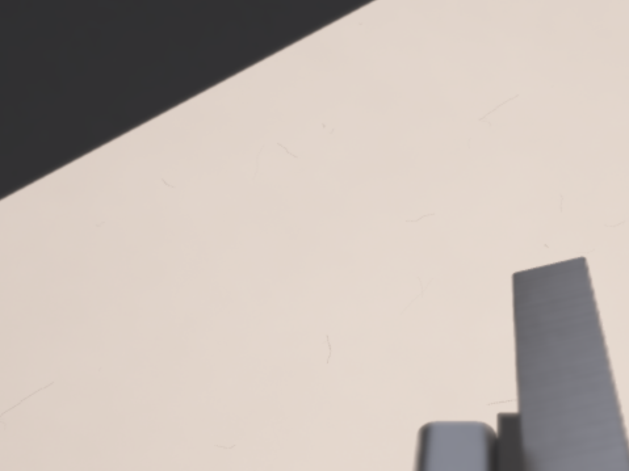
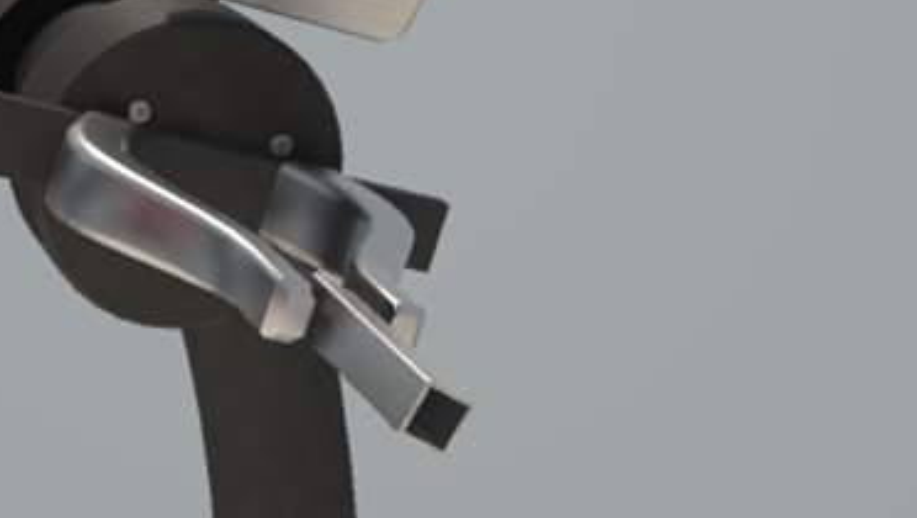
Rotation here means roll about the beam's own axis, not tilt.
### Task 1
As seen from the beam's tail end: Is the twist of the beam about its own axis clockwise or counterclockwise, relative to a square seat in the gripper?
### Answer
counterclockwise
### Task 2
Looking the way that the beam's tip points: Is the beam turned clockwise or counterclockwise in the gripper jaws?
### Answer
counterclockwise
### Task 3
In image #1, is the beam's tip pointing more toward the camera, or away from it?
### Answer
away
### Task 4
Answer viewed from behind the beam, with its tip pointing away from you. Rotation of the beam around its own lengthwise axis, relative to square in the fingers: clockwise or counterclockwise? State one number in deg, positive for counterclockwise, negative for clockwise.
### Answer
14
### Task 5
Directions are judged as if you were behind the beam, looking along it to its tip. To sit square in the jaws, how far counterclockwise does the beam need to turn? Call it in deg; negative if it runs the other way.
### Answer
-14
